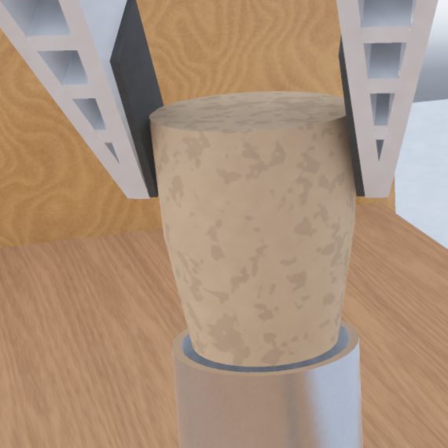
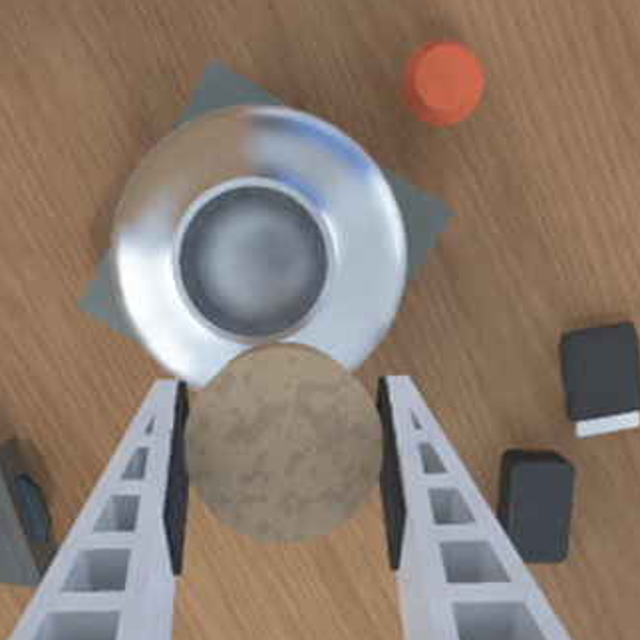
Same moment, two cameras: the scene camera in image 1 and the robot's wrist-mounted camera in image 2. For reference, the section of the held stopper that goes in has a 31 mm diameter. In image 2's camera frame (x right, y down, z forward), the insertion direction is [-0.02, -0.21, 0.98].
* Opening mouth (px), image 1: [265, 340]
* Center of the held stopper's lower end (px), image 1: [265, 339]
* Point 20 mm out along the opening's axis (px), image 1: [260, 239]
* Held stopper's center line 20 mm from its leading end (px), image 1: [259, 223]
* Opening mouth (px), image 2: [253, 262]
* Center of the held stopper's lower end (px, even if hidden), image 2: [282, 406]
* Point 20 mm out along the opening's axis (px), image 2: [250, 263]
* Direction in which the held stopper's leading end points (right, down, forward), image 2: [-0.02, -0.20, 0.98]
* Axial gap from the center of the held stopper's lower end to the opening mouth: 11.4 mm
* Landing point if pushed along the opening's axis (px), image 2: [282, 397]
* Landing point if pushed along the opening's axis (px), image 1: [268, 403]

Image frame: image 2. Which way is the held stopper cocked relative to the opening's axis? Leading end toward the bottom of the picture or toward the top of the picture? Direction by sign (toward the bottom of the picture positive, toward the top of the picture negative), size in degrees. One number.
0

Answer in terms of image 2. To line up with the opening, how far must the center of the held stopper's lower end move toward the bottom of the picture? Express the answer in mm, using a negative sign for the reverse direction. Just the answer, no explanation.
-29.3

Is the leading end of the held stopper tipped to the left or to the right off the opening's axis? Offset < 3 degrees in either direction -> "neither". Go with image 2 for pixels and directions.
neither
